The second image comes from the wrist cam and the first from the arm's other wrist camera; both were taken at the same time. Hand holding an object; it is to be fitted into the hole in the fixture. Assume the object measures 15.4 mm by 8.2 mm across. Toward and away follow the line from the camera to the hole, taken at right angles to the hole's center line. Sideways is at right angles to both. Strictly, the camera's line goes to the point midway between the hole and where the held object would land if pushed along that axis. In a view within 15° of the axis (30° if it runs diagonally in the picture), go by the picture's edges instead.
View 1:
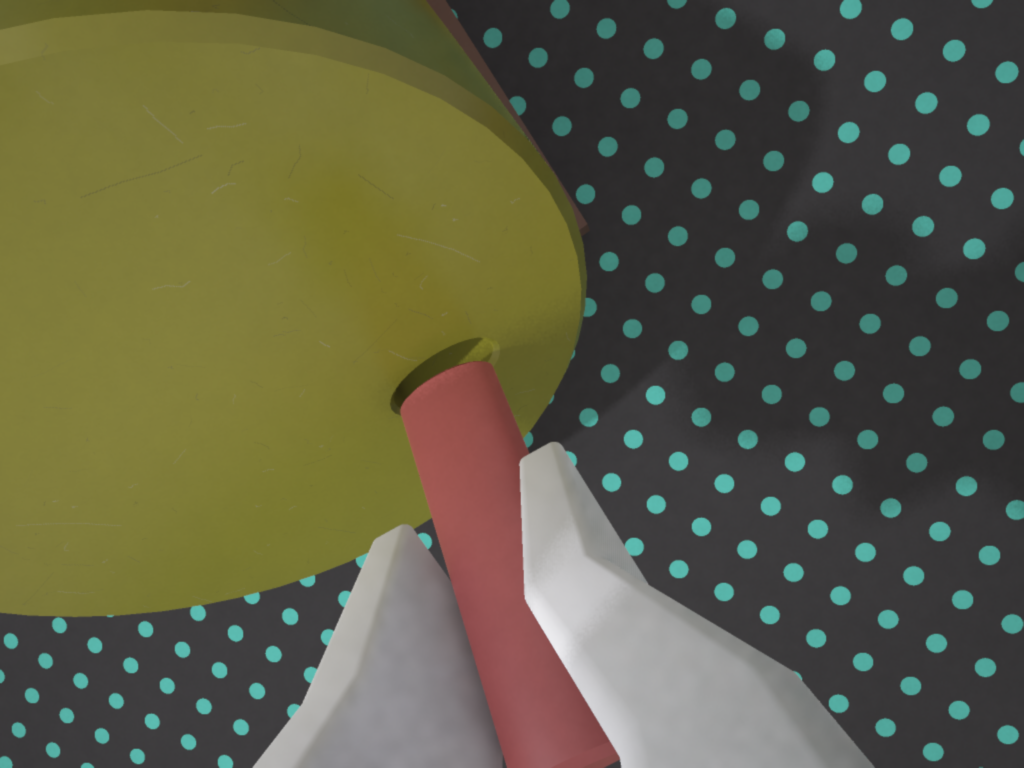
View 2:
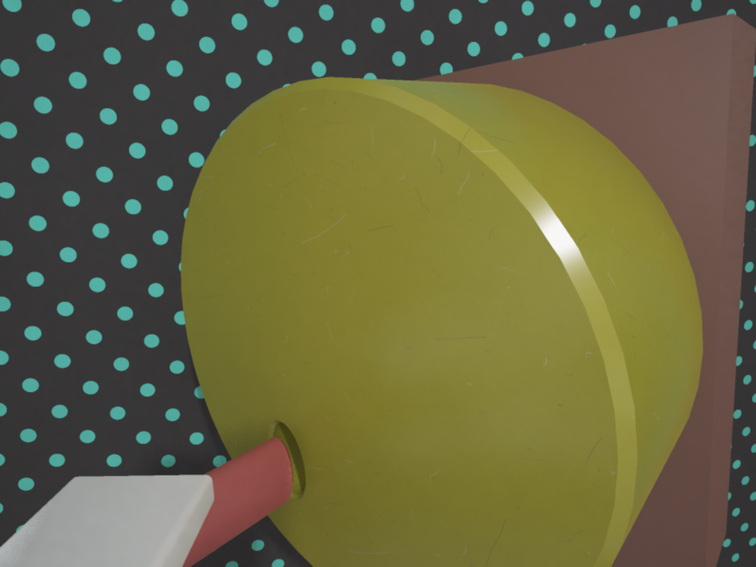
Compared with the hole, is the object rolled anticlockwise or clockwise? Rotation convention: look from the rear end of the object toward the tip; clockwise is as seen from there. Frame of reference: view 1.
clockwise

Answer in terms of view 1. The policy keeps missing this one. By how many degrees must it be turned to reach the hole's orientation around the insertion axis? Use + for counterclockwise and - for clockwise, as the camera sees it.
4°

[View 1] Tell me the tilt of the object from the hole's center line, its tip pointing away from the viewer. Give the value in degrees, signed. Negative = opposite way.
1

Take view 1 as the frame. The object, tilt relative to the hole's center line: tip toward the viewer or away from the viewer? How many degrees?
away, 1 degree

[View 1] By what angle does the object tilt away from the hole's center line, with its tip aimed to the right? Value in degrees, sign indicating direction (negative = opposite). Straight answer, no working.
4
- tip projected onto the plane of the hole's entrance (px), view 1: (439, 373)
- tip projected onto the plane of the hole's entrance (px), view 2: (291, 462)
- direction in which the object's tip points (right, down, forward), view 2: [0.62, -0.20, 0.76]

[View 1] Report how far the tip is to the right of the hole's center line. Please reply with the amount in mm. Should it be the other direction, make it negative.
-0.5
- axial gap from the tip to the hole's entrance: 2.3 mm
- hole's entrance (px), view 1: (445, 378)
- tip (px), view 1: (444, 385)
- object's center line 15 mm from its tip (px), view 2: (223, 503)

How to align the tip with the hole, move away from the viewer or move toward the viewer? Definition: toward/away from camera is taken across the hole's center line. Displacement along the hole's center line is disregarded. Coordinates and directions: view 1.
away

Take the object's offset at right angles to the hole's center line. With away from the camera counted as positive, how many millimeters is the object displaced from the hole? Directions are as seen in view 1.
-1.5 mm
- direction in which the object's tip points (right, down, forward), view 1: [-0.32, -0.75, 0.58]
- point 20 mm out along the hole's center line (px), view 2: (206, 511)
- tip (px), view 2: (282, 468)
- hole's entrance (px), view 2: (286, 460)
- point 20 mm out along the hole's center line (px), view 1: (494, 486)

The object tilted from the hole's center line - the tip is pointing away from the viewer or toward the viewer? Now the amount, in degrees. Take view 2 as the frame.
away, 4 degrees

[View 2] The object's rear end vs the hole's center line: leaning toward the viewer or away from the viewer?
toward
